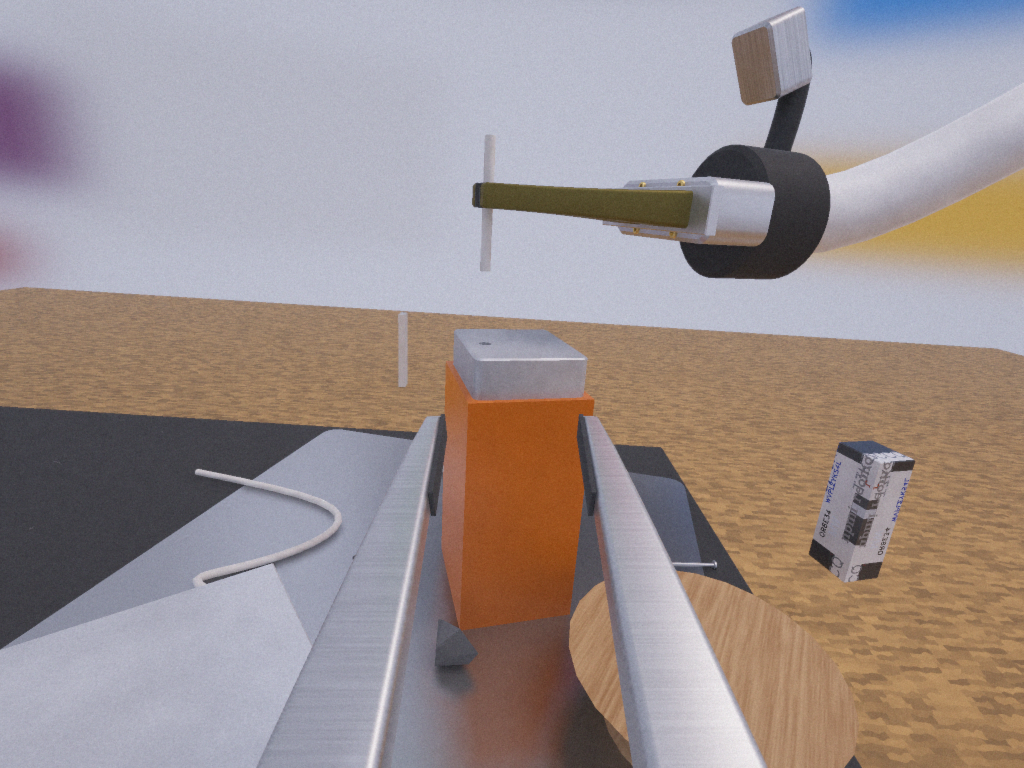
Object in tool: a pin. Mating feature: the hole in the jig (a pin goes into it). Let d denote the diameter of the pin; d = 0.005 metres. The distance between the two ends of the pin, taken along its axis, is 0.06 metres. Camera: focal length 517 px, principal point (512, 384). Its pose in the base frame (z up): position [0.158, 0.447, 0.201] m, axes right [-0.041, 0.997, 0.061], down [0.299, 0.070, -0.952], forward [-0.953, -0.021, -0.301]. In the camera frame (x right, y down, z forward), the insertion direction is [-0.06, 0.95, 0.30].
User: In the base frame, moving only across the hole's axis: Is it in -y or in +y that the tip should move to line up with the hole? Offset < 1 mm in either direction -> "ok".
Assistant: +y

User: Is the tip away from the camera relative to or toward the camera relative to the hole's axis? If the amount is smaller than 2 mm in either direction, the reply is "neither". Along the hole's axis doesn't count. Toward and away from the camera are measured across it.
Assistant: away

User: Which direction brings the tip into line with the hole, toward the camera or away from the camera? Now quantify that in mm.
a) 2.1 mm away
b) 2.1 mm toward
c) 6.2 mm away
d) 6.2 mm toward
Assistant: d

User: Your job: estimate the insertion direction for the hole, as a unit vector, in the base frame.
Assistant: [0.00, 0.00, -1.00]

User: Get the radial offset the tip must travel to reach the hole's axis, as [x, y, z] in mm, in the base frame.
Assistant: [6.0, 2.2, 0.0]

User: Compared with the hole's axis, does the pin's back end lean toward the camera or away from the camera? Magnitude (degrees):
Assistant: away, 2°

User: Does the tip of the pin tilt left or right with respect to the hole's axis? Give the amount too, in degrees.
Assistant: 0°

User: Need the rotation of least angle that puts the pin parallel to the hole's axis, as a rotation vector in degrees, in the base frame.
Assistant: [0, 2, 0]

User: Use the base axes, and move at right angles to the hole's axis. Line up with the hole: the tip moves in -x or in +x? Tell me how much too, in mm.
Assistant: +x, 6.0 mm

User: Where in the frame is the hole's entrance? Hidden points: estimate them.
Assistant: (485, 343)

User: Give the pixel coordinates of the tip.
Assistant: (485, 271)

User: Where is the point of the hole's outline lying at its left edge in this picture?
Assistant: (478, 343)

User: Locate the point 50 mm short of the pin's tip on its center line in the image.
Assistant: (489, 159)

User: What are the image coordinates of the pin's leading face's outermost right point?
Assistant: (490, 271)

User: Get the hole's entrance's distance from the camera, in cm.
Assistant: 25.5 cm

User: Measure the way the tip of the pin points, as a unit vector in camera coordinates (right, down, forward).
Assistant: [-0.05, 0.96, 0.27]

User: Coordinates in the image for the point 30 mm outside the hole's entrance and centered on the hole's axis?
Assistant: (488, 281)

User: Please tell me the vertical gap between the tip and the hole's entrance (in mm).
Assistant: 34.3 mm

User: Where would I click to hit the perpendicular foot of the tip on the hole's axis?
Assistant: (488, 272)

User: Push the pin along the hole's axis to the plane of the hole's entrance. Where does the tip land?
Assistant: (482, 340)
